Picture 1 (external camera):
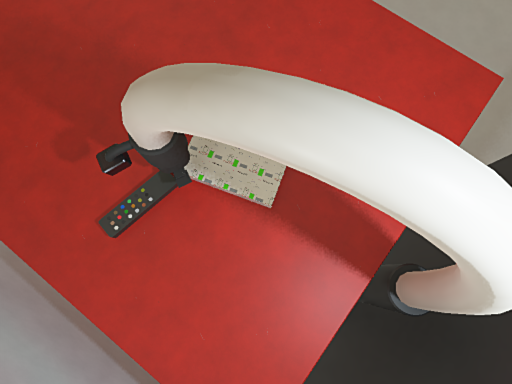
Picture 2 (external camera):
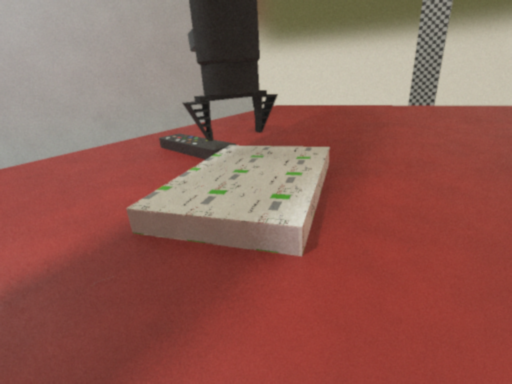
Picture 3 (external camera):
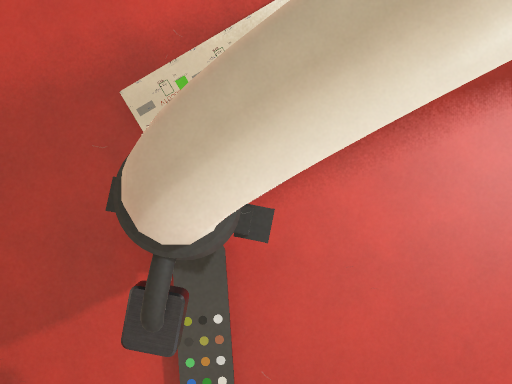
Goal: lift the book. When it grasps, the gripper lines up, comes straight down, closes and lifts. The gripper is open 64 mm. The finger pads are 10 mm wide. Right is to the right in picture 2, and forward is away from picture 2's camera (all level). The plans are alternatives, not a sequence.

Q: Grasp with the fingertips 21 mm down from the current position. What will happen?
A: It slips out as the fingers close.

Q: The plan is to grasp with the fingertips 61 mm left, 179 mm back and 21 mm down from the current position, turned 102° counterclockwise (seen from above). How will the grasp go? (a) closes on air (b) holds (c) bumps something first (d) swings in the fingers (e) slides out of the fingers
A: e

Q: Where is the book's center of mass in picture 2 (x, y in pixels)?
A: [252, 180]
